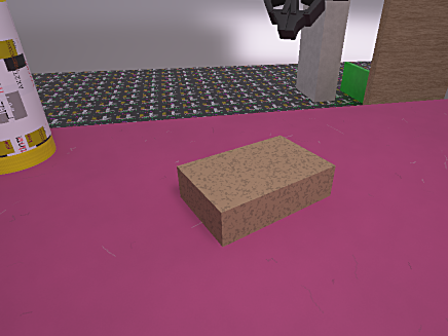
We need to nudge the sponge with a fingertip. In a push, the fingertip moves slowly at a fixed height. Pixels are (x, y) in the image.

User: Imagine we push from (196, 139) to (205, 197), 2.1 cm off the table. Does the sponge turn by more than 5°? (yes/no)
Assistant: yes
